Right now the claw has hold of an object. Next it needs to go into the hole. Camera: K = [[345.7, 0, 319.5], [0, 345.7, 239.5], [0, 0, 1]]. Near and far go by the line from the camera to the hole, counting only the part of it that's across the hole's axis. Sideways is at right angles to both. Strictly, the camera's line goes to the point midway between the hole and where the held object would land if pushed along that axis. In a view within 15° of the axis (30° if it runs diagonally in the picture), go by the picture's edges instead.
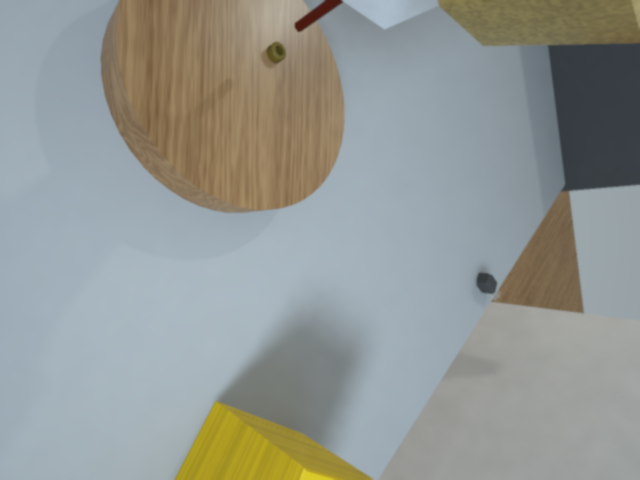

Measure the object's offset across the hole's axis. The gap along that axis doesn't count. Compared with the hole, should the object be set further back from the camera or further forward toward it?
Further back
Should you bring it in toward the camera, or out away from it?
Out away from it
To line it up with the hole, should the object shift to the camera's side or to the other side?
the other side
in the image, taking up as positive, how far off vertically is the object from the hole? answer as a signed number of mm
+2.8 mm
